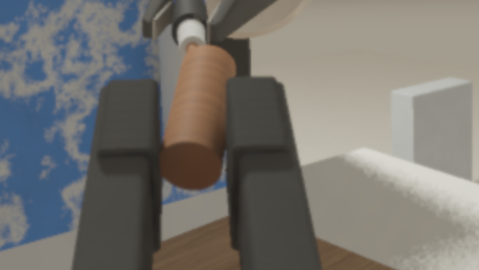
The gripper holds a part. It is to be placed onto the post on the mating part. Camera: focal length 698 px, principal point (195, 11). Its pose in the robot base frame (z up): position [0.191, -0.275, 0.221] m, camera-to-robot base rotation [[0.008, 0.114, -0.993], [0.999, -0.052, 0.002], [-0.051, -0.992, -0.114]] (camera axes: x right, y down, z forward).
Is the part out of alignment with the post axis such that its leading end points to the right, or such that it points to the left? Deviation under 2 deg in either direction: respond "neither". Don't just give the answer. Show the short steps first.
Leading end at (208, 67)
30 mm back along its center line: (192, 155)
If it were straight, that would be at (216, 119)
The difference has a component of 28.8 px to the left
At about 5.21 px/mm, that's 28.8 / 5.21 = 5.5 mm
Its back end leans asin(5.5 / 30) = 11° that way, so its leading end points to the right
Answer: right
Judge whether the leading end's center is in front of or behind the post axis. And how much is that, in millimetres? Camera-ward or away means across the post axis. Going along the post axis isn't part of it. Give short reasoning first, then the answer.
Leading end at (208, 67), post at (193, 61)
Gap along the axis ≈ 10.4 mm
Pushed straight on, it lands at (206, 53)
Its miss has a component of 6.4 px toward the viewer
Scale that way ≈ 3.85 px/mm
Offset = 6.4 / 3.85 = 1.7 mm
Answer: in front, 1.7 mm
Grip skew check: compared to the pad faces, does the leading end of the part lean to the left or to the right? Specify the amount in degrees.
right, 8 deg
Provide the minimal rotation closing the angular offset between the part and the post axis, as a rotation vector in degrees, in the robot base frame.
[2, -15, 10]
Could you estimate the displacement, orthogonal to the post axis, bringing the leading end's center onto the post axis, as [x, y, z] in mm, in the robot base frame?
[-0.2, -3.3, -1.9]
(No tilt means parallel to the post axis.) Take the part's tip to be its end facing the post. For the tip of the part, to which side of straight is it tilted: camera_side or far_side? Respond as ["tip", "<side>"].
["tip", "camera_side"]
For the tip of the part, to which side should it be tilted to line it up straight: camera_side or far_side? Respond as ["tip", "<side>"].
["tip", "far_side"]
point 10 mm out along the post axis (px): (195, 74)
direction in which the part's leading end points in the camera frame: [0.12, -0.50, 0.85]
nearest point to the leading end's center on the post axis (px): (195, 75)
